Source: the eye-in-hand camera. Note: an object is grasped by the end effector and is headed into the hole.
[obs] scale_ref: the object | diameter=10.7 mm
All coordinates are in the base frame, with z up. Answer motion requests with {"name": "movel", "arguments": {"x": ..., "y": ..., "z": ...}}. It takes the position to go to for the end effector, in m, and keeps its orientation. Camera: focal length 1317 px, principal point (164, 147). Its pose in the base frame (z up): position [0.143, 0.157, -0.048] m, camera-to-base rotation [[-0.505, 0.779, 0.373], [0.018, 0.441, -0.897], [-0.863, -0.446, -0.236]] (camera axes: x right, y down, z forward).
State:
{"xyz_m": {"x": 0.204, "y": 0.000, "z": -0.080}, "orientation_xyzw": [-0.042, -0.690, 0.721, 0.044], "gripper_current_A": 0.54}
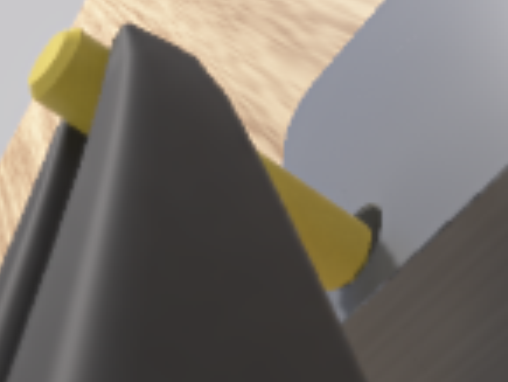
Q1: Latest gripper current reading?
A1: 0.54 A
